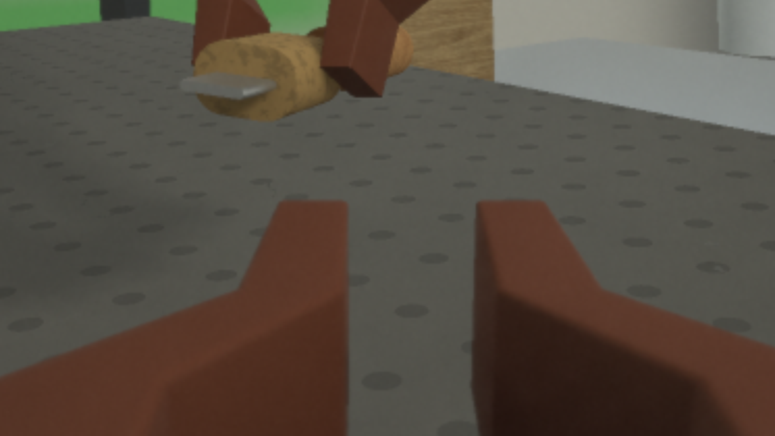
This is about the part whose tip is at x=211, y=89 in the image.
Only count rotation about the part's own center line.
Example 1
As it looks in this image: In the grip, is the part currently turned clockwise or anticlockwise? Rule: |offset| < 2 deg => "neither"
Clockwise
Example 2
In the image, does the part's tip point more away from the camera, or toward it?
Toward
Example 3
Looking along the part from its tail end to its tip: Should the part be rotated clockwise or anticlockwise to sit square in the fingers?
Clockwise
